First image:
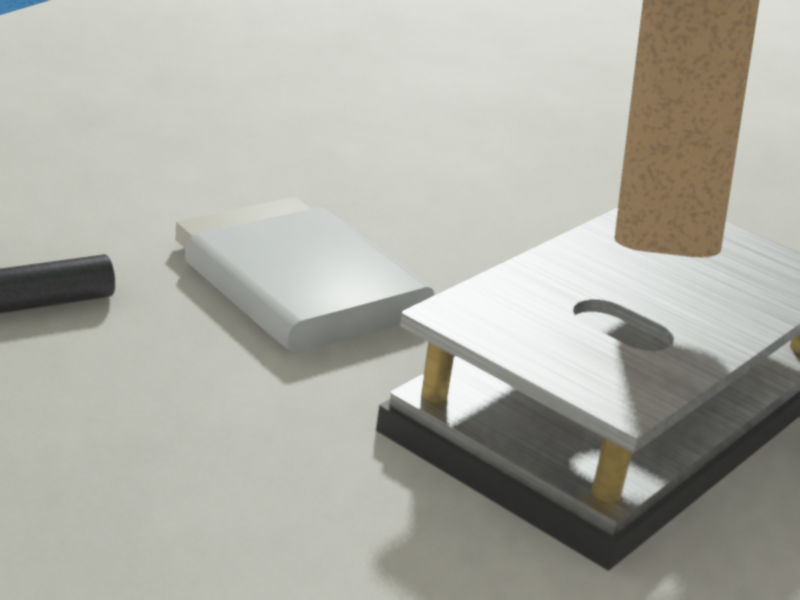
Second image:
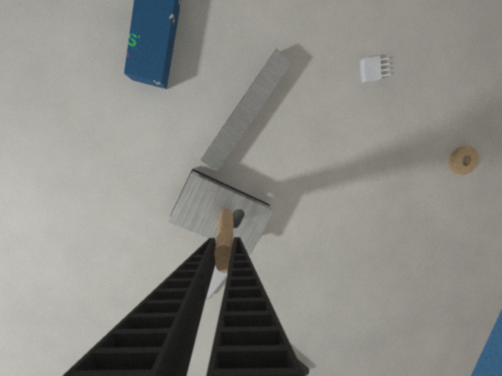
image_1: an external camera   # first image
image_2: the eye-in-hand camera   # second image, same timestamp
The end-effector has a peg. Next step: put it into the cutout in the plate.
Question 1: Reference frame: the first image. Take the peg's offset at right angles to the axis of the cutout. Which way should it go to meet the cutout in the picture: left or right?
Left

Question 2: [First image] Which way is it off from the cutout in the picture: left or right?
Right

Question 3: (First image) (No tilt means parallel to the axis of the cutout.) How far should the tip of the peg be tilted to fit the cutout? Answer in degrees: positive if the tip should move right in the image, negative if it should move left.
-5°

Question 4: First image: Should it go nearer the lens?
Yes

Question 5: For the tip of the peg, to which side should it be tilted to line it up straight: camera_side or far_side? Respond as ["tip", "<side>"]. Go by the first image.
["tip", "far_side"]

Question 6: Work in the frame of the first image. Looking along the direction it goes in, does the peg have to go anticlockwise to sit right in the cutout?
No

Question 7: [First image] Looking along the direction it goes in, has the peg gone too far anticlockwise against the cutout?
Yes
